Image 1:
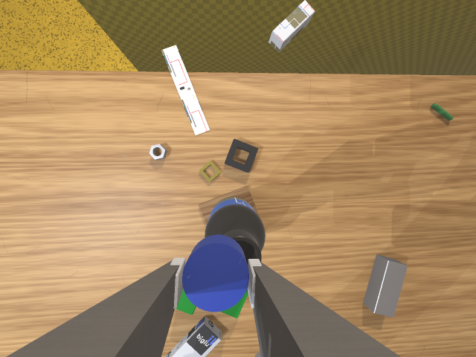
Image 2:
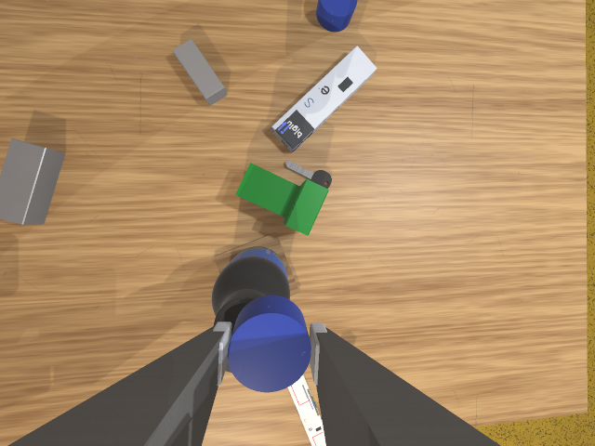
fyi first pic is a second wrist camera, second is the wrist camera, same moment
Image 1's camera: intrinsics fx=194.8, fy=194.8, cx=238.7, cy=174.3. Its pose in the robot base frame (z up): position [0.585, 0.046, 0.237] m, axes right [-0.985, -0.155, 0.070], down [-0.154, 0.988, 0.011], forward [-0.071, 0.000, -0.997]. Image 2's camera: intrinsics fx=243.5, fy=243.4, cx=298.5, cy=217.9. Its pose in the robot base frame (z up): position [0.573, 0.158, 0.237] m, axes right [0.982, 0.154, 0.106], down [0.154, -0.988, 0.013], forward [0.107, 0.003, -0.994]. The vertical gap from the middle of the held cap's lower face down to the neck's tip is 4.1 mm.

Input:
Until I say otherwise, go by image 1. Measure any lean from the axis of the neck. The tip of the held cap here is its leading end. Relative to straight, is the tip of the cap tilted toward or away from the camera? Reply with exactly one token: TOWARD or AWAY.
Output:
AWAY

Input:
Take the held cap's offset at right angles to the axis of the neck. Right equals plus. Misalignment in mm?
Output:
-14 mm

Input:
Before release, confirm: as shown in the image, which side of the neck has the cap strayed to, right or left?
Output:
Left
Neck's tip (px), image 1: (238, 259)
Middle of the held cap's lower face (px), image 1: (217, 263)
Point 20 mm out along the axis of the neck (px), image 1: (241, 275)
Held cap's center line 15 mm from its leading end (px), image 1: (216, 273)
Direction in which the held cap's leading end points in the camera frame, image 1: [-0.07, 0.06, 1.00]
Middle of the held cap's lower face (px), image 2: (270, 329)
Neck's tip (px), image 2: (243, 327)
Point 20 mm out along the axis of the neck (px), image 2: (238, 348)
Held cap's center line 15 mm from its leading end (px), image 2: (270, 347)
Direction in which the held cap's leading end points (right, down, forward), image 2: [-0.11, -0.08, 0.99]
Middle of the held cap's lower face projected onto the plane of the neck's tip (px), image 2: (270, 325)
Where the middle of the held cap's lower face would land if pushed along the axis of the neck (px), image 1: (217, 260)
